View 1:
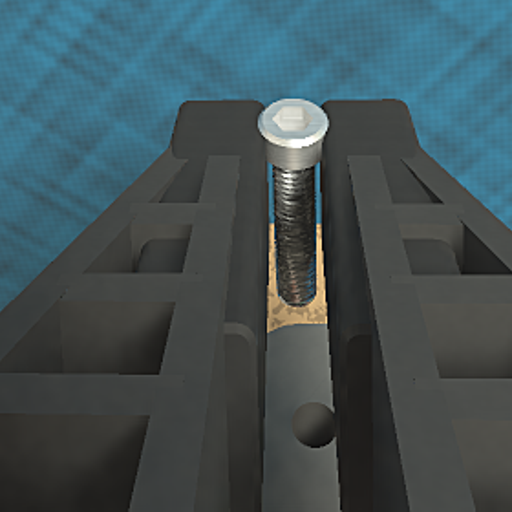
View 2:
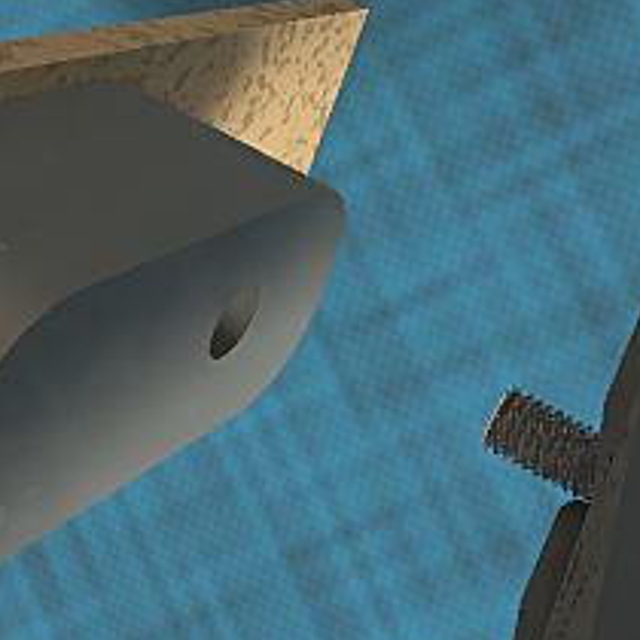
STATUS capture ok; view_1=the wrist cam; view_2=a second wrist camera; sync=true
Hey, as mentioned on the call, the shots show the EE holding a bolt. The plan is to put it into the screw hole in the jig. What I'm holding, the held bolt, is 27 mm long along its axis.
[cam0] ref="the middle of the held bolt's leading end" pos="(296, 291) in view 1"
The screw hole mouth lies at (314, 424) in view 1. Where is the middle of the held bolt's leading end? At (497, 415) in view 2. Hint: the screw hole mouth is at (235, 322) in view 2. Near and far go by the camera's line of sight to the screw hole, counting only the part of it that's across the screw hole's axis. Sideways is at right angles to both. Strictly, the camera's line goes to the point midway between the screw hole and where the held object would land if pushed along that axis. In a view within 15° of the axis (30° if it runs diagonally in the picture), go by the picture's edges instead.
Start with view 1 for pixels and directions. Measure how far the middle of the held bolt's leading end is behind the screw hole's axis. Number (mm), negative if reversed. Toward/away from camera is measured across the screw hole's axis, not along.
3.1

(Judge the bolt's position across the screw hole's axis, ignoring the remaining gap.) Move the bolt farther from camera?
No

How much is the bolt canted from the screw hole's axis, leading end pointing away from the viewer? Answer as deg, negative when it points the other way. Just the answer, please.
0
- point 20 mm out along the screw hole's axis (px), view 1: (313, 314)
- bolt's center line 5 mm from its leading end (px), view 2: (558, 448)
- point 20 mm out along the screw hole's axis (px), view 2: (469, 453)
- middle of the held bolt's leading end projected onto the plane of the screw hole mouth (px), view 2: (265, 287)
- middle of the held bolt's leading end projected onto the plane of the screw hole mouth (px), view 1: (298, 400)
